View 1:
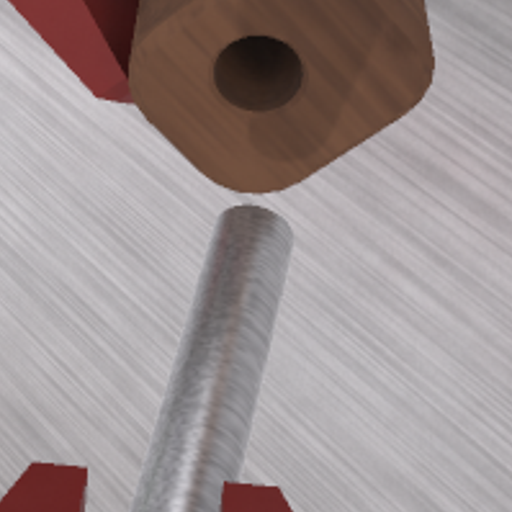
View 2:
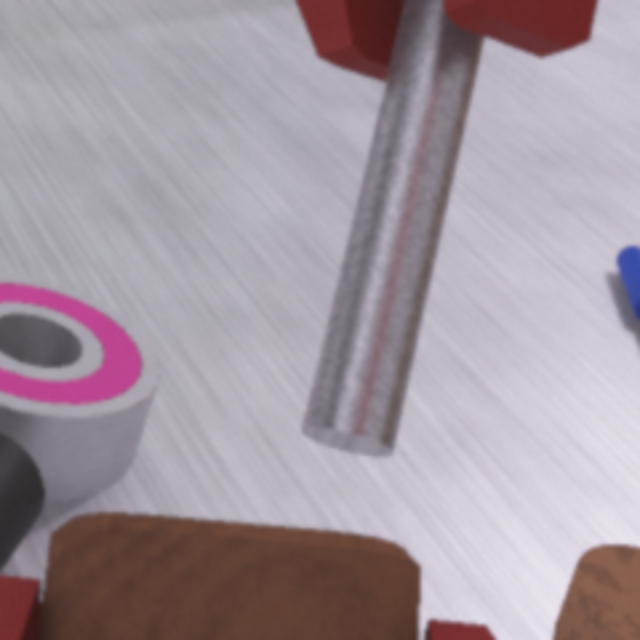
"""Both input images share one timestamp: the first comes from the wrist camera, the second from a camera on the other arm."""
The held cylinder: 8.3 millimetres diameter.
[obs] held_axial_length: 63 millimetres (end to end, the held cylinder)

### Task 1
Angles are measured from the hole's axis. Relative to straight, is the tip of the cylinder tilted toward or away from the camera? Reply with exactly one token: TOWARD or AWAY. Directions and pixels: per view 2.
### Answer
AWAY
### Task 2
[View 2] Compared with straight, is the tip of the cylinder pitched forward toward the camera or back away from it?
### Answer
The tip is pitched back away from the camera.
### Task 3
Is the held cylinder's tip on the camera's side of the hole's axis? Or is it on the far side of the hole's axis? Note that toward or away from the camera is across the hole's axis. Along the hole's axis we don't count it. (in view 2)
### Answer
Far side
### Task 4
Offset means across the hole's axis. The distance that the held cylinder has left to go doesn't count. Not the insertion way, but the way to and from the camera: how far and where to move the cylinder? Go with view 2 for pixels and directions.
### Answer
9.5 mm closer to the camera
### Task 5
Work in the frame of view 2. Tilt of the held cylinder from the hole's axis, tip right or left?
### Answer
Left
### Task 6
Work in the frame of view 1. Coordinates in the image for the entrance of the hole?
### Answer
[258, 76]
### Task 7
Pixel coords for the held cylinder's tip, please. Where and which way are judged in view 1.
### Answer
[253, 236]
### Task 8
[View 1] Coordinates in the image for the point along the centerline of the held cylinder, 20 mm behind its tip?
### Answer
[214, 386]
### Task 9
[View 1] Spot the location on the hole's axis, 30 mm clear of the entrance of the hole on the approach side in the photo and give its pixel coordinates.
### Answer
[253, 263]
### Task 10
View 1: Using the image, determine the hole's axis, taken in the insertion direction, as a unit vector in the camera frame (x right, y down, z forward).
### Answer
[0.08, -0.52, 0.85]
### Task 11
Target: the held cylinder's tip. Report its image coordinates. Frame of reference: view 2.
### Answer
[346, 442]
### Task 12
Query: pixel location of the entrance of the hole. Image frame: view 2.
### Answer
[252, 543]
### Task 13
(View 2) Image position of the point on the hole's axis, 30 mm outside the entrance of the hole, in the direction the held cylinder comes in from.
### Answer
[276, 194]
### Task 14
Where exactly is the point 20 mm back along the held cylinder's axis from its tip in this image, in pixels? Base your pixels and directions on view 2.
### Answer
[395, 232]
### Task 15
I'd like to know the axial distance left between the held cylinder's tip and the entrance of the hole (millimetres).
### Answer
10.9 mm
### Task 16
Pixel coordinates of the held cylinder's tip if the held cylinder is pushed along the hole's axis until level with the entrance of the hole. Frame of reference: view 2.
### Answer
[341, 569]
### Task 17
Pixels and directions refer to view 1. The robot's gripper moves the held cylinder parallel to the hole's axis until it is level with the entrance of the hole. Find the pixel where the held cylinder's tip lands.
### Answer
[254, 172]
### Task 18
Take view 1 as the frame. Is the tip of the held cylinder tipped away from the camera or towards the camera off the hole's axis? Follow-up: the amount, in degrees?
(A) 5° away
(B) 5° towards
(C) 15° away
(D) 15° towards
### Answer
B
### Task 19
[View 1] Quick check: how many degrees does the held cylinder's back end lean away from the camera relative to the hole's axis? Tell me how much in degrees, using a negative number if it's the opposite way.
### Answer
5
